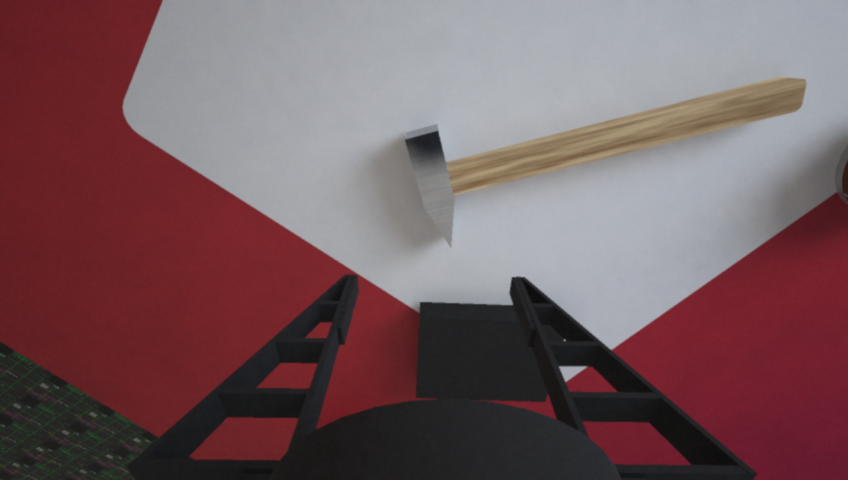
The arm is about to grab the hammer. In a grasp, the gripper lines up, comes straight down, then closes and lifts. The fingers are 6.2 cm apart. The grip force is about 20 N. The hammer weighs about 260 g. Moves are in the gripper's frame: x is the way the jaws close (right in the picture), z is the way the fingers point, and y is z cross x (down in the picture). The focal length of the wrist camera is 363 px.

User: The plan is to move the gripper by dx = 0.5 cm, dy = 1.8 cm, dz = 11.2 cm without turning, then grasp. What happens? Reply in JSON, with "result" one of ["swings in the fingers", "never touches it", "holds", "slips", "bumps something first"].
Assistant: {"result": "holds"}

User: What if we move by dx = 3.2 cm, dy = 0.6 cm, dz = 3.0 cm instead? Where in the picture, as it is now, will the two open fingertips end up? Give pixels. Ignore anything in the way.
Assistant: (434, 259) and (561, 261)

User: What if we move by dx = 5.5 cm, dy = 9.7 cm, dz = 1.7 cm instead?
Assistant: (470, 406) and (577, 408)
